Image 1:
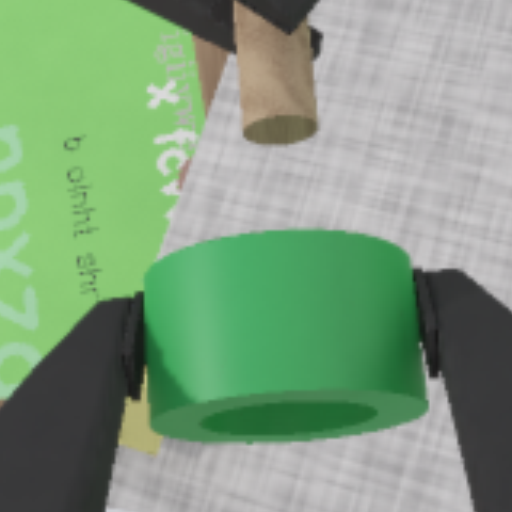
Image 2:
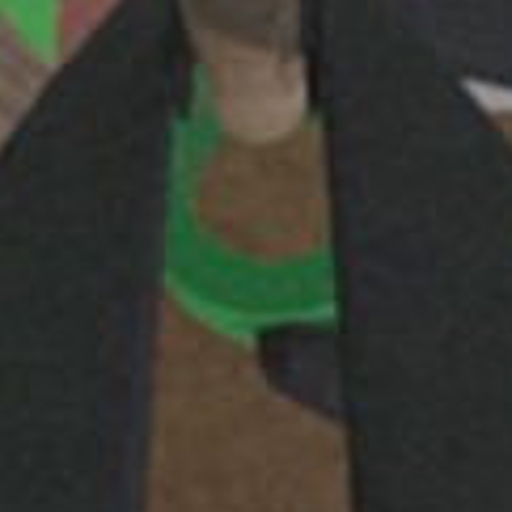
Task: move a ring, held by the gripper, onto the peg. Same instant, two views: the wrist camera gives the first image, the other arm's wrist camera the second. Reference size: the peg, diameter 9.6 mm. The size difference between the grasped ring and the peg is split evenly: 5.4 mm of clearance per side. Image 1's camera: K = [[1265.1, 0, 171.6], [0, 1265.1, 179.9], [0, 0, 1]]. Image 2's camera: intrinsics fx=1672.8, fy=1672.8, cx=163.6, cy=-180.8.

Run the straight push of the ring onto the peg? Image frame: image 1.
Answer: Yes. It's lined up and straight, so guide it straight on.
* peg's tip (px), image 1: [280, 130]
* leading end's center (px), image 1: [276, 272]
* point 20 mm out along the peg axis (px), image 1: [293, 284]
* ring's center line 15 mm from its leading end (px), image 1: [286, 396]
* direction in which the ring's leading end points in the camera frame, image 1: [-0.05, -0.93, 0.36]
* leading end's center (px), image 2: [274, 163]
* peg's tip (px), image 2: [257, 93]
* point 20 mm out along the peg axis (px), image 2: [269, 149]
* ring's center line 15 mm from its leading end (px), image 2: [281, 198]
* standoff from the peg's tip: 19 mm
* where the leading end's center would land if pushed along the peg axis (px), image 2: [264, 112]
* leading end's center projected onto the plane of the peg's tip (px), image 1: [264, 130]
